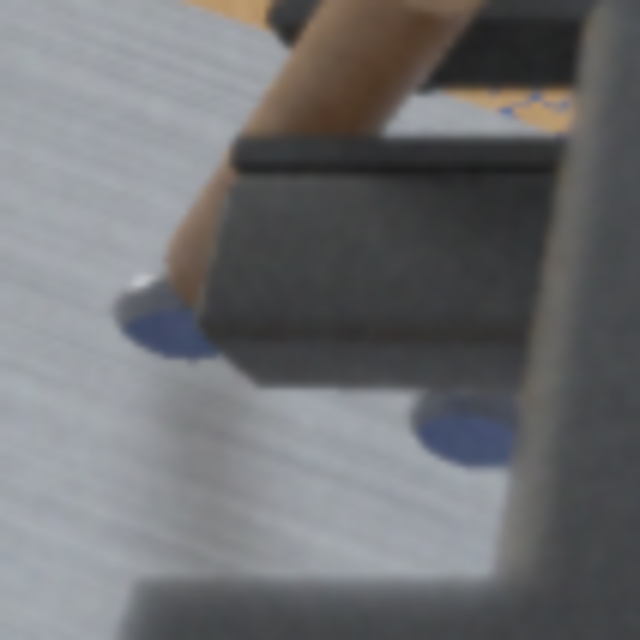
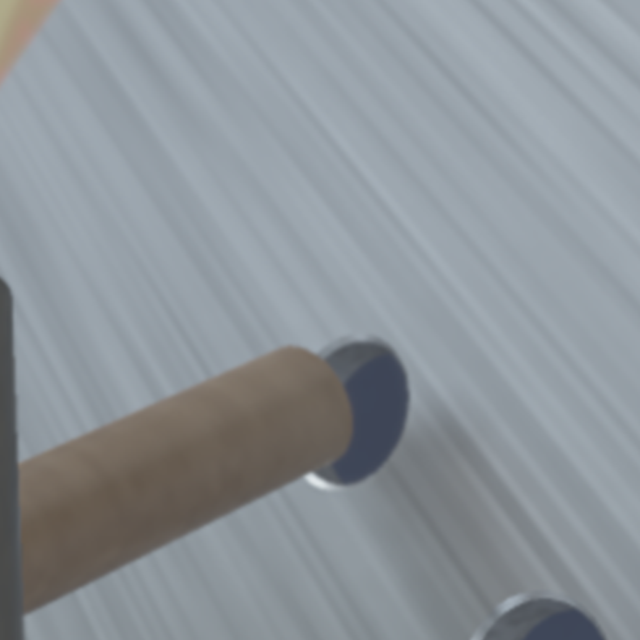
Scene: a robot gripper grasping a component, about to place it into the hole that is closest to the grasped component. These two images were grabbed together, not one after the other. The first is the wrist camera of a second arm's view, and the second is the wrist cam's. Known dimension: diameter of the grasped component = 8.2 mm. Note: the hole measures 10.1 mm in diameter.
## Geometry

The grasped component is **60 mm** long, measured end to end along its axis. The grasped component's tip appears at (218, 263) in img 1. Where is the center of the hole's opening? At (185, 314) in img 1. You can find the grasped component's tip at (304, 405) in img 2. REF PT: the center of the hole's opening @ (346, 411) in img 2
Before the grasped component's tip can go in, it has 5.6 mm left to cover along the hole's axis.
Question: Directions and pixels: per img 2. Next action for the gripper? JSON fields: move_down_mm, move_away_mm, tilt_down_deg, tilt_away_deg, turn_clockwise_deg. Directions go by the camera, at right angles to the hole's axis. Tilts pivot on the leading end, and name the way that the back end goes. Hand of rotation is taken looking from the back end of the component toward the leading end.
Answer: {"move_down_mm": -0.6, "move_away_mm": 1.8, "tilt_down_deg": -32, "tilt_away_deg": 8, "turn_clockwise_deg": 0}
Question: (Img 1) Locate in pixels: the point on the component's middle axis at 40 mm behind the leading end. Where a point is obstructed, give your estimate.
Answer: (353, 70)
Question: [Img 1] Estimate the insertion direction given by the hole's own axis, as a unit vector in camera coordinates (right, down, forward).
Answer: [-0.21, 0.84, 0.51]
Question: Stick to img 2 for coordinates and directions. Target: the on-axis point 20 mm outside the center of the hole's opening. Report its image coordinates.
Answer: (130, 331)
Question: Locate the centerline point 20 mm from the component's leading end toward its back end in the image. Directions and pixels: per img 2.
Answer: (77, 511)
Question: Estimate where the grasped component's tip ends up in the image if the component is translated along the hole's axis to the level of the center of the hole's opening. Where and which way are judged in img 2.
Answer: (362, 426)
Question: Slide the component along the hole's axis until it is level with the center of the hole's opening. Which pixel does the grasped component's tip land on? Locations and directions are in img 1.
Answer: (209, 320)
